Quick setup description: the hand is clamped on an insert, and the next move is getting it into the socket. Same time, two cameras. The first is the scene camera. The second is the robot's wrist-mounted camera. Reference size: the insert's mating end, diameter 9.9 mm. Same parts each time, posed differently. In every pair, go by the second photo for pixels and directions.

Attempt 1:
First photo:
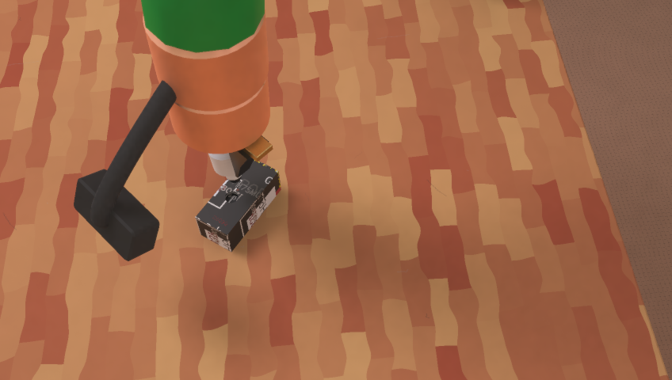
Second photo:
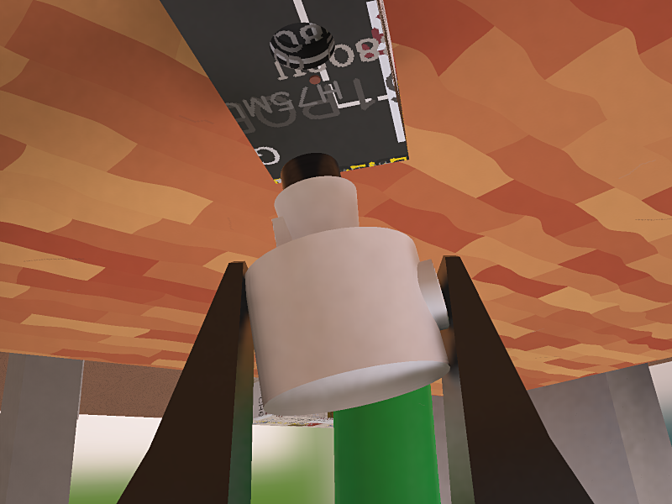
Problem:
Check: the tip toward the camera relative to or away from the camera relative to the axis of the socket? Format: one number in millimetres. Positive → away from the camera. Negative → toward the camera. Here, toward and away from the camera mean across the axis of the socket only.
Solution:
7

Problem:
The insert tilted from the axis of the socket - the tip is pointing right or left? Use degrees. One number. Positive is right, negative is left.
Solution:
-7.5
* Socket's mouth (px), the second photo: (302, 47)
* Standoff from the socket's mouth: 20 mm

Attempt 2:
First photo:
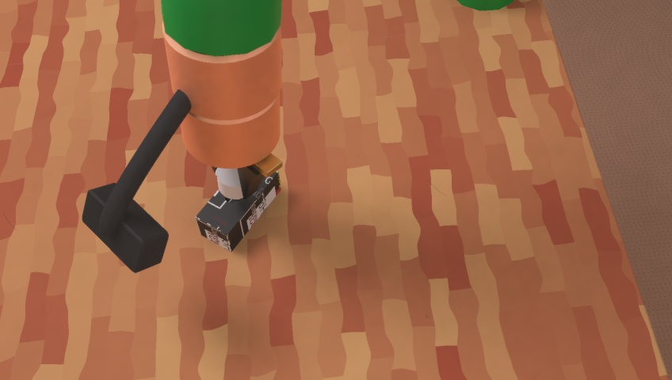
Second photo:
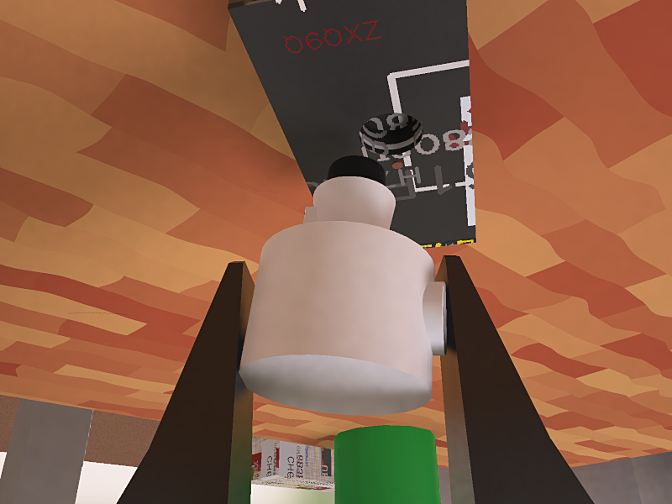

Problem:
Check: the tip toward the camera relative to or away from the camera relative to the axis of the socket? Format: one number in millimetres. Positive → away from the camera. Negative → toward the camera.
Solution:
1

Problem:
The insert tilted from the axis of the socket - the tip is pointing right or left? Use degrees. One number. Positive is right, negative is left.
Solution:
6.4
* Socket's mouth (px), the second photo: (391, 135)
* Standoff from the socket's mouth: 7 mm

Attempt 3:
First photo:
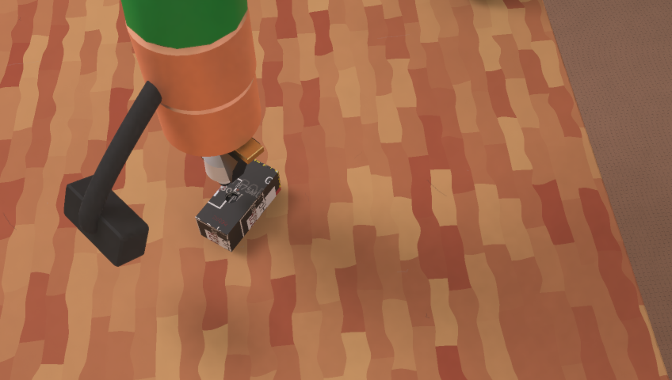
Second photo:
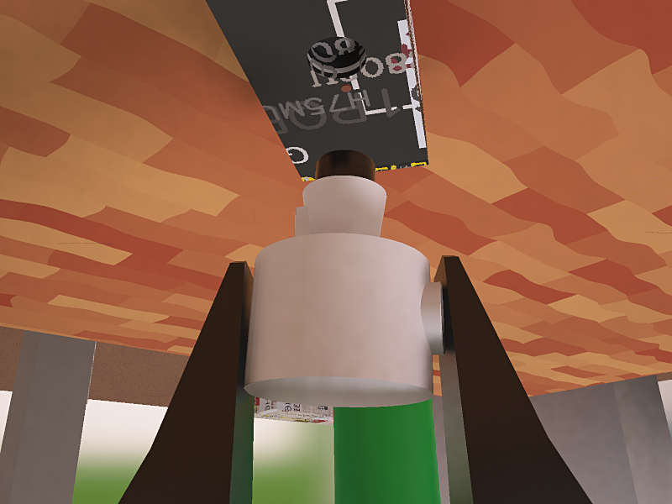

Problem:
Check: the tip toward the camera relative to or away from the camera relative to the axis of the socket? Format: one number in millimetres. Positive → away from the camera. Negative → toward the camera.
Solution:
-2

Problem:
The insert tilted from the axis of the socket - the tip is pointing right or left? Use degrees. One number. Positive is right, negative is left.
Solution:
3.1
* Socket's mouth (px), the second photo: (336, 58)
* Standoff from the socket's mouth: 25 mm

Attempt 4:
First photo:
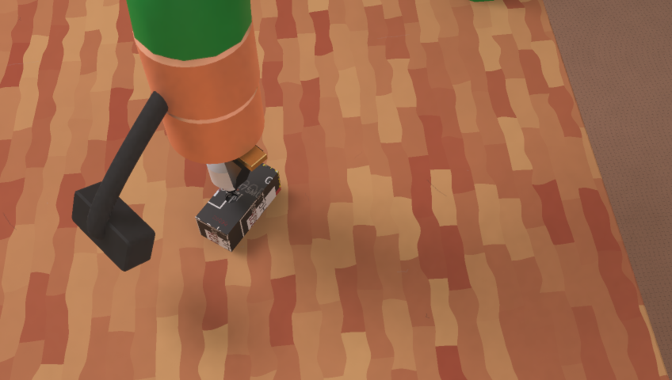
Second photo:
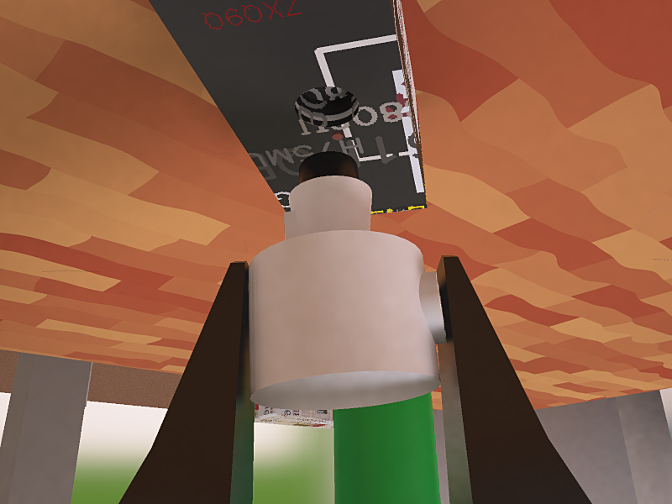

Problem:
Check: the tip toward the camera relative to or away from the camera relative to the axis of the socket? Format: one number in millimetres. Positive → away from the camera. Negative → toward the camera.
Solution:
2

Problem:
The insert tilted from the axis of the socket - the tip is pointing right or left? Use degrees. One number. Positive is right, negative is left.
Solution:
-3.0
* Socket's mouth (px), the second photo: (327, 107)
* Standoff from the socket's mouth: 11 mm

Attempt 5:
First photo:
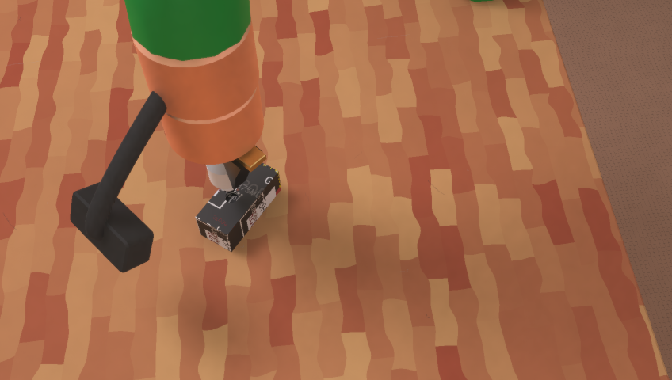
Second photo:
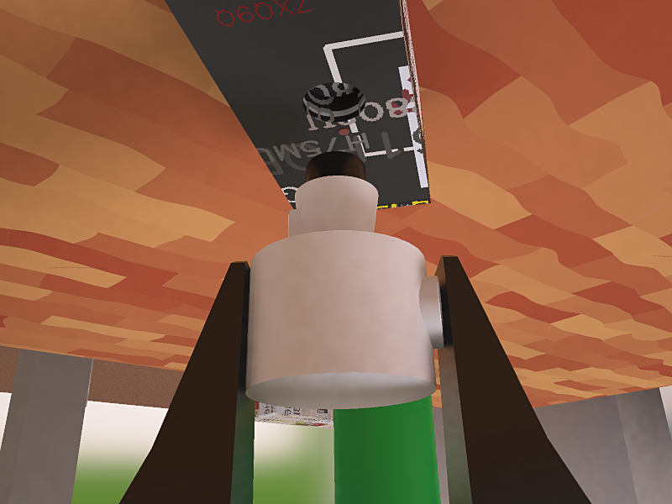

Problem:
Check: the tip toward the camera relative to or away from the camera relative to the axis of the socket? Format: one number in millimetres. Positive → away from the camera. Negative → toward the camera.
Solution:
0

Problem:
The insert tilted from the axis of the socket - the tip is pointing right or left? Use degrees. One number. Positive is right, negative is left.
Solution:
0.0
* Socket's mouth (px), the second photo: (334, 103)
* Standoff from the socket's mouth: 13 mm

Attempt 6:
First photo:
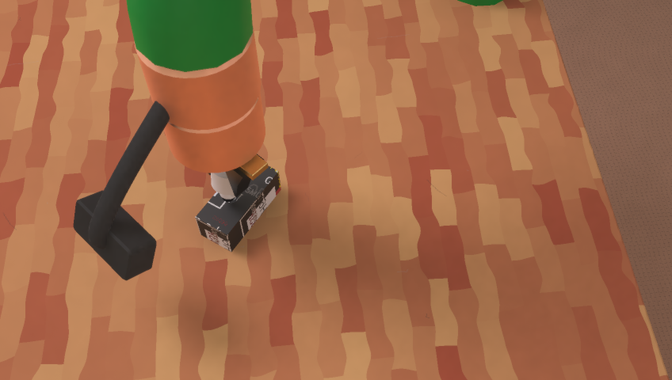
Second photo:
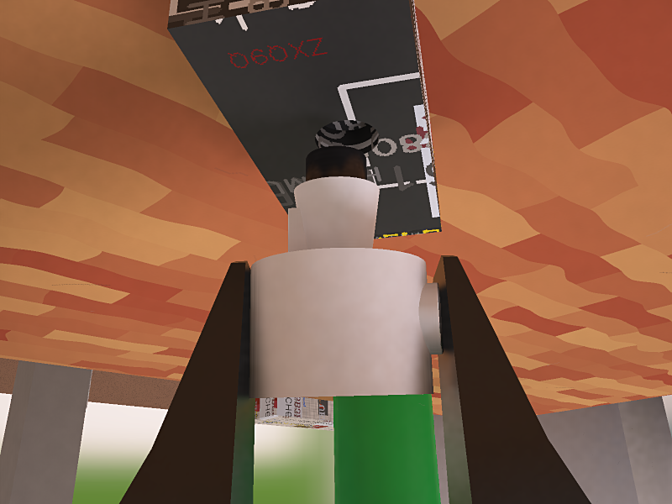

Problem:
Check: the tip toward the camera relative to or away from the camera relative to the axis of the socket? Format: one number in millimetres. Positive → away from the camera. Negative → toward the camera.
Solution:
-5

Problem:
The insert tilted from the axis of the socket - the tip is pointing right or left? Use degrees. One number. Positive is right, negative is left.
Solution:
0.1
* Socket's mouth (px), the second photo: (347, 139)
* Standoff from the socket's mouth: 7 mm
